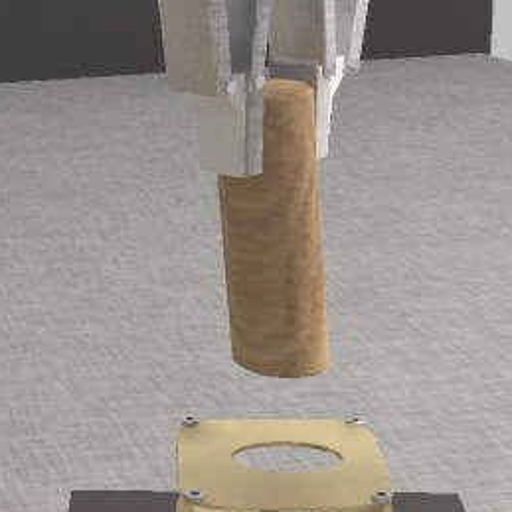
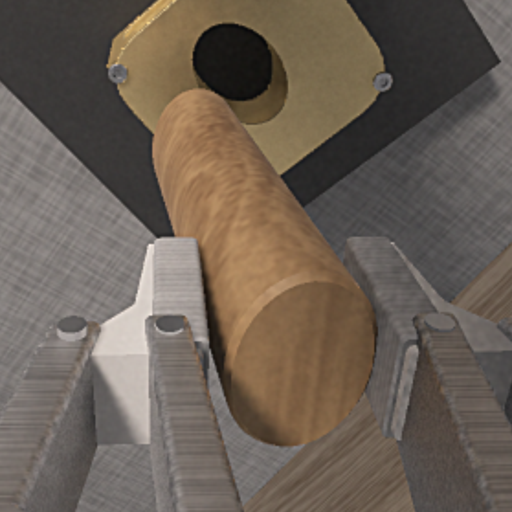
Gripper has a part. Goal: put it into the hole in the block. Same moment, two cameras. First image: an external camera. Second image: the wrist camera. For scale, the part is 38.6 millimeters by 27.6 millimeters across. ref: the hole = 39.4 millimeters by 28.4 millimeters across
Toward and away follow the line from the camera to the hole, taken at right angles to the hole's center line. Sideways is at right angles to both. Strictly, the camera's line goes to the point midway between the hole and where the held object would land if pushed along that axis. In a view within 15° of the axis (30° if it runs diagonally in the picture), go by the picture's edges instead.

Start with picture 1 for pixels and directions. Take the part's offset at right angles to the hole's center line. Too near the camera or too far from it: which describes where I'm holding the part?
Too far from it.
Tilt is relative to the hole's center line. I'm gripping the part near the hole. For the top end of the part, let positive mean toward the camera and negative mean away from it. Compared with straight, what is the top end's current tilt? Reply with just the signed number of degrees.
4
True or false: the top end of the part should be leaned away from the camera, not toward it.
True
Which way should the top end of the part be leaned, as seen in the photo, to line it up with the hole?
Right
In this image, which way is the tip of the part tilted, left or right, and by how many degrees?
Right, 5 degrees
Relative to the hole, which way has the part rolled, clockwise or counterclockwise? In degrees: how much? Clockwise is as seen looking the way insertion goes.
clockwise, 41°
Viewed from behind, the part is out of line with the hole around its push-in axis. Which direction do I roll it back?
Counterclockwise
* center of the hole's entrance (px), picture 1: (286, 456)
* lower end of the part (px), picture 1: (280, 362)
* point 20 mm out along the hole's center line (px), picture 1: (287, 404)
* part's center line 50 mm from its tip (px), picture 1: (271, 234)
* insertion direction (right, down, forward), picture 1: [0.04, 0.96, 0.28]
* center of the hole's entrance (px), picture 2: (240, 75)
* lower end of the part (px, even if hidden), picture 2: (195, 147)
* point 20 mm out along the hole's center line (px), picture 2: (249, 91)
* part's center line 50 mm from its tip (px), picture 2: (231, 222)
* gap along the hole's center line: 27.8 mm
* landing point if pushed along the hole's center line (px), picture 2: (190, 120)
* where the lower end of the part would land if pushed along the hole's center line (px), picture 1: (279, 431)
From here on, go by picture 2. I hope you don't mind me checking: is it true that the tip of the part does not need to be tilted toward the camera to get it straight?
Yes
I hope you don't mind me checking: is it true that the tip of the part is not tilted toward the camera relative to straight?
No
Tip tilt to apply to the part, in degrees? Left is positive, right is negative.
-5°
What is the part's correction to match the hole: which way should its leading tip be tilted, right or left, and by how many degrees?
Right, 5 degrees
